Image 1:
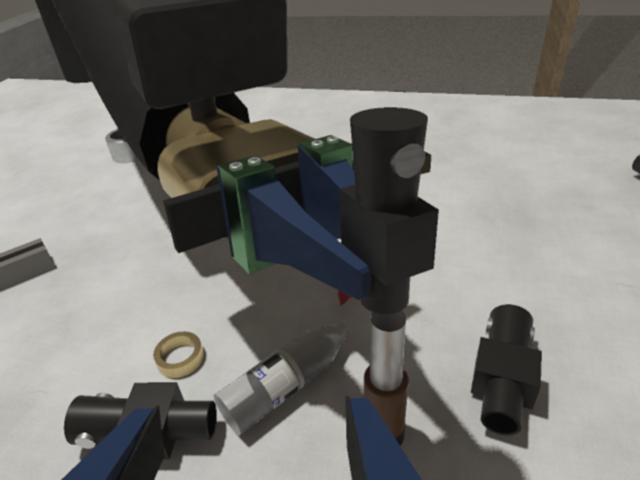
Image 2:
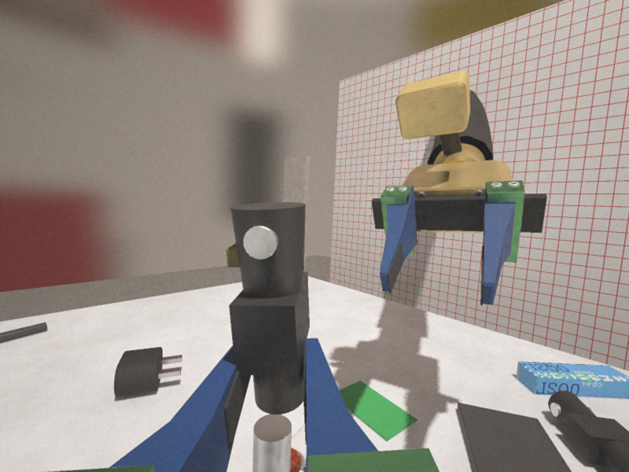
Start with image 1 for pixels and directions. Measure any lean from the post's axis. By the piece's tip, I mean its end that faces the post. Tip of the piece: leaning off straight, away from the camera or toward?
Toward

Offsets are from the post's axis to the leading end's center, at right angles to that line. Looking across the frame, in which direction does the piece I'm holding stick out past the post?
To the left.

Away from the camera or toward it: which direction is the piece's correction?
Away from the camera.

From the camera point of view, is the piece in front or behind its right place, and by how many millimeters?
In front, 1.6 mm
